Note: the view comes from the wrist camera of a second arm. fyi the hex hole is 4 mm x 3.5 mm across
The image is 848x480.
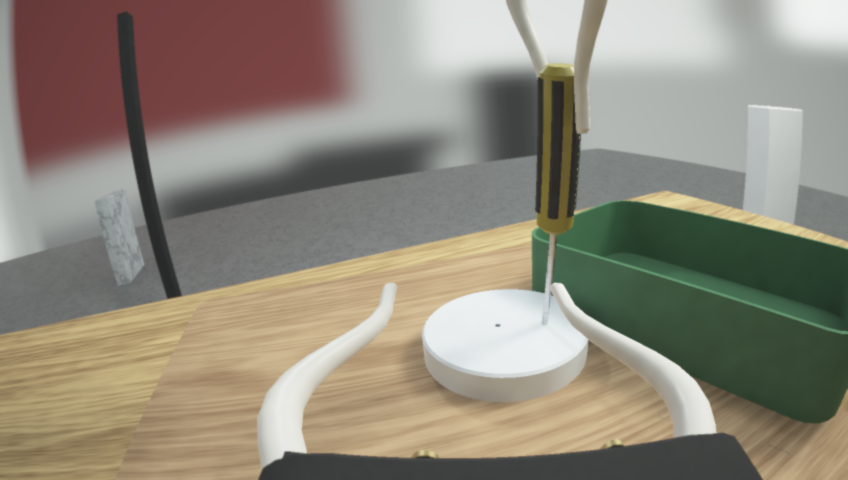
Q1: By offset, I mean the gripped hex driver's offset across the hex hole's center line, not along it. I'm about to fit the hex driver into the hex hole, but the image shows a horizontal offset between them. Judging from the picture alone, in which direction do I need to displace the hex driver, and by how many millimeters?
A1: Left, 25.9 mm.
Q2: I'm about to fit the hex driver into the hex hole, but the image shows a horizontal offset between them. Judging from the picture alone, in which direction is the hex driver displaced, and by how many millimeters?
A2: Right, 25.9 mm.
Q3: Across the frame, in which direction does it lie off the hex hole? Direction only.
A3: right
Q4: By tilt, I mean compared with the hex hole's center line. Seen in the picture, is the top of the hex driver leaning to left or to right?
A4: right
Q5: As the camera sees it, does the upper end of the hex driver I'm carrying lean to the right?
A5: Yes
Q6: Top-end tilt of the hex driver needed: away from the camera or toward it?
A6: The top end needs tilting 13.3° away from the camera.
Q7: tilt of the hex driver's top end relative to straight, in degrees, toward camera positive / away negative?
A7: +13.3°
